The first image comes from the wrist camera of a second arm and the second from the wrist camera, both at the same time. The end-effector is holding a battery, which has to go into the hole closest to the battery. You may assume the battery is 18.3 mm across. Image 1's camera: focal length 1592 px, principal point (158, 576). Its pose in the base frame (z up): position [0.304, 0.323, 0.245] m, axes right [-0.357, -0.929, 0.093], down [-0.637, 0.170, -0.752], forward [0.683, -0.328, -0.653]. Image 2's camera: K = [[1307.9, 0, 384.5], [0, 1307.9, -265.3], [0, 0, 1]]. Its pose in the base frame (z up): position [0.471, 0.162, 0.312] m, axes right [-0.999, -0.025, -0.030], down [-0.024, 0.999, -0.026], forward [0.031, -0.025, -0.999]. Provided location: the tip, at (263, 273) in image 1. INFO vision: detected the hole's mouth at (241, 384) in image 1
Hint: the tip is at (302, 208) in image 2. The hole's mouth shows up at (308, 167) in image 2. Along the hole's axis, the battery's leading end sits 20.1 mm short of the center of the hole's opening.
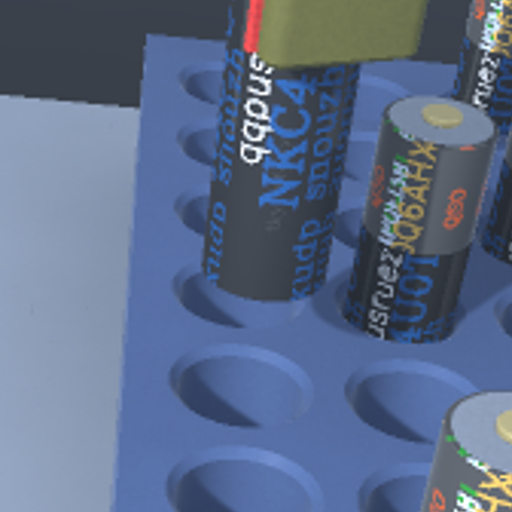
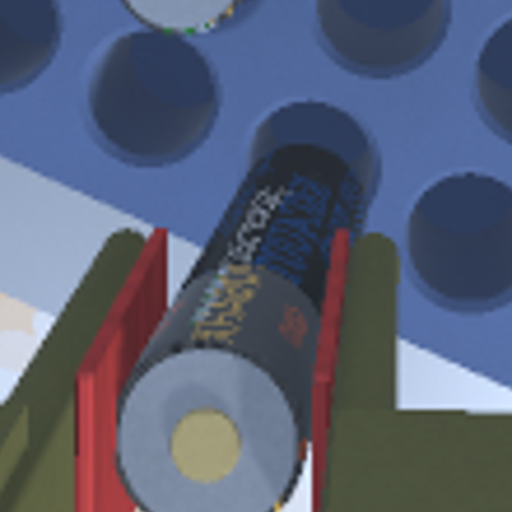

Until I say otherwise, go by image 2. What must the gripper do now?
Swing the battery's back end 2° right, pivoting on its tip. Move the battery 1 mm left. Then slide it straight in.
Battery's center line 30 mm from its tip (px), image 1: (291, 72)
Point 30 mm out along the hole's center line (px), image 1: (268, 209)
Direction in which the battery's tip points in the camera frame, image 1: [-0.08, 0.78, 0.62]
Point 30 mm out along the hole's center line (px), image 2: (289, 235)
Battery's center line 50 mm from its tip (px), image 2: (237, 367)
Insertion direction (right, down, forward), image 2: [0.03, 0.03, 1.00]
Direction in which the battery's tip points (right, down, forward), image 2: [0.07, 0.03, 1.00]
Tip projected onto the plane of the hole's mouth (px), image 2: (314, 165)
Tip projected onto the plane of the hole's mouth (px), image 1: (245, 387)
